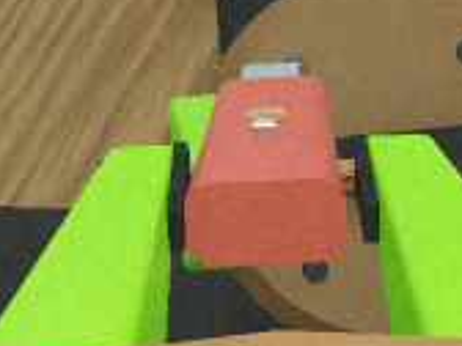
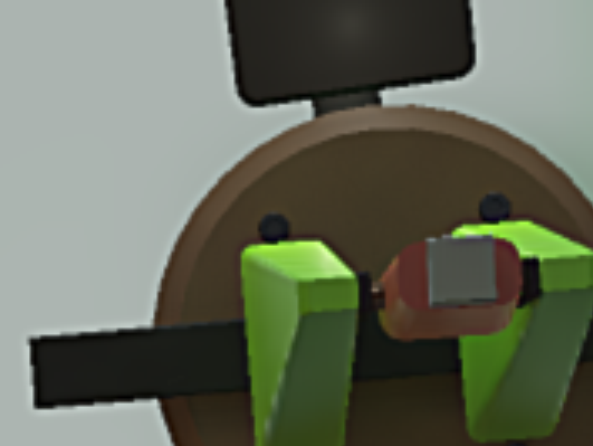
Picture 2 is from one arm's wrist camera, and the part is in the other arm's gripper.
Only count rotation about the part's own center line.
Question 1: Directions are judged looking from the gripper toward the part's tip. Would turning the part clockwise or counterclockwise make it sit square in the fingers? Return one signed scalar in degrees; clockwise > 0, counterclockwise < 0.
+1

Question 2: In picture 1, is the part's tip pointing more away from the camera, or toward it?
away

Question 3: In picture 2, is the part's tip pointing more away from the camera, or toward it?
toward
